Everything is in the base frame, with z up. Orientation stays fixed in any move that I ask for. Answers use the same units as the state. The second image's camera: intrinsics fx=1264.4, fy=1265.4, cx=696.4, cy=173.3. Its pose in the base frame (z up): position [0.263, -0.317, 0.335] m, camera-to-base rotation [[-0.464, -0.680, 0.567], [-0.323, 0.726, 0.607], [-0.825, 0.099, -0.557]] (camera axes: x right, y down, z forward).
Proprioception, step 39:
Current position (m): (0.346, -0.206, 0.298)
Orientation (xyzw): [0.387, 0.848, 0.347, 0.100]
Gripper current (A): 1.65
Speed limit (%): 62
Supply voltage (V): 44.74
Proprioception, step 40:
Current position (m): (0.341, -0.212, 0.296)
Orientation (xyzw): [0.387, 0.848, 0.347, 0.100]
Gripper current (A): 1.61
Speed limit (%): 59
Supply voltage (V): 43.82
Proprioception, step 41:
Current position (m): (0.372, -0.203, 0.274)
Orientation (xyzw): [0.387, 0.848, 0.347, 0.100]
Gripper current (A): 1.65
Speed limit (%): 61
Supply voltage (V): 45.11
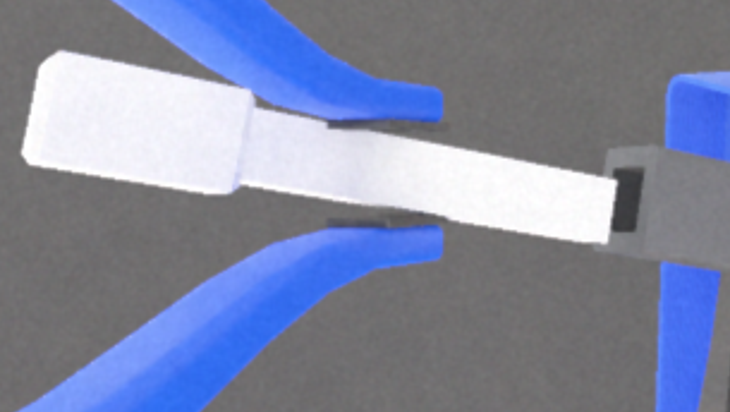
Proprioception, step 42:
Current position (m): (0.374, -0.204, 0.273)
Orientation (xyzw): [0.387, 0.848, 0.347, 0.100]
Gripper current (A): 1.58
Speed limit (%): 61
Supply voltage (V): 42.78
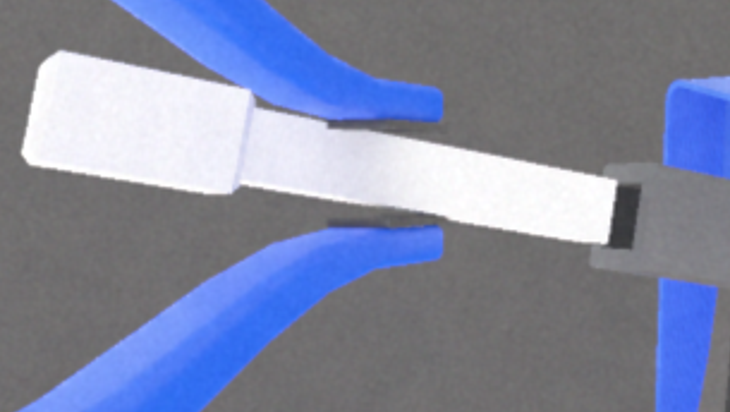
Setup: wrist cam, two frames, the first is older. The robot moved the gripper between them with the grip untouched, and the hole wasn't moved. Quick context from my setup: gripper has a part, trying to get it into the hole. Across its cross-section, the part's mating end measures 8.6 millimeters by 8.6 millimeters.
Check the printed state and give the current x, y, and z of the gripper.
(0.374, -0.204, 0.273)
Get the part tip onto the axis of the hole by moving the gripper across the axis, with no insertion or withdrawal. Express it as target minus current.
(0.000, 0.000, 0.000)
